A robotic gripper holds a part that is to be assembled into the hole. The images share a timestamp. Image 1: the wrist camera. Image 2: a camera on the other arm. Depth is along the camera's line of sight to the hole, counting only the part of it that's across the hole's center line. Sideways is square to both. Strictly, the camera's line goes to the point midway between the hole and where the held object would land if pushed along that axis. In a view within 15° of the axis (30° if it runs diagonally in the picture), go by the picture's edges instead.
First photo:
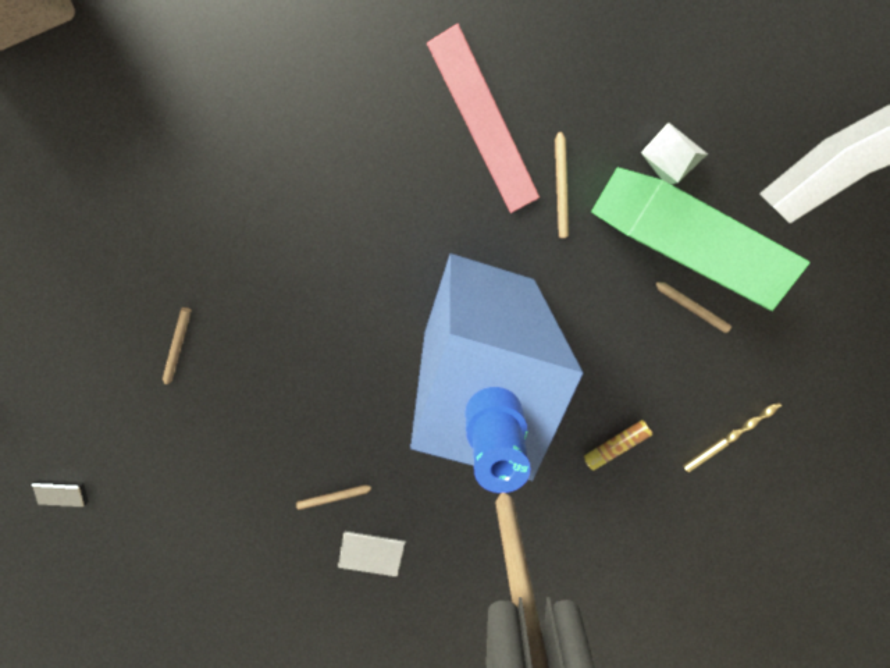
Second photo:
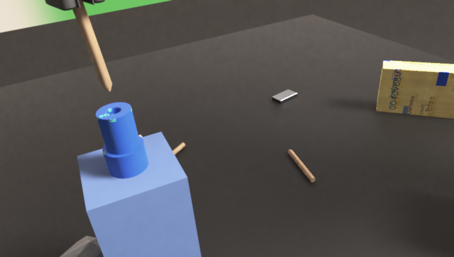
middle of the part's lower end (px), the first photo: (503,494)
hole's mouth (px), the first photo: (502,470)
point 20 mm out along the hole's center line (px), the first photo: (509,516)
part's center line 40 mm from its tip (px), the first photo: (528,628)
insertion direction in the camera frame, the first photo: [0.00, -0.39, 0.92]
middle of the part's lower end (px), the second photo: (108,91)
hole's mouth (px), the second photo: (113,110)
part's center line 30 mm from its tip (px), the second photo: (86,29)
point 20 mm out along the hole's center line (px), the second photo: (103,72)
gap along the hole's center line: 10.0 mm
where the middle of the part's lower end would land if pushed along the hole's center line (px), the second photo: (113,109)
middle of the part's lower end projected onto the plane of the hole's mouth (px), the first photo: (500,472)

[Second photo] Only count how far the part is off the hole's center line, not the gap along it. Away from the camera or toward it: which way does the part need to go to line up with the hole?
toward

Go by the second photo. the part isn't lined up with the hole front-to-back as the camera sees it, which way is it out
back, away from the camera

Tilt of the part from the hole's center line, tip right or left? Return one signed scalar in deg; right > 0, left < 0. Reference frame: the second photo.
4

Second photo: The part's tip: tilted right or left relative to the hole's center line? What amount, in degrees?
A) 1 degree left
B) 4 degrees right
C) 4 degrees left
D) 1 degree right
B

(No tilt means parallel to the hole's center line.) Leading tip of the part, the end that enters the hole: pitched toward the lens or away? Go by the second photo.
Toward the lens

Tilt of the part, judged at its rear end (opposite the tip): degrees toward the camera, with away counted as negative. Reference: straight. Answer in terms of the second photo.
-3°
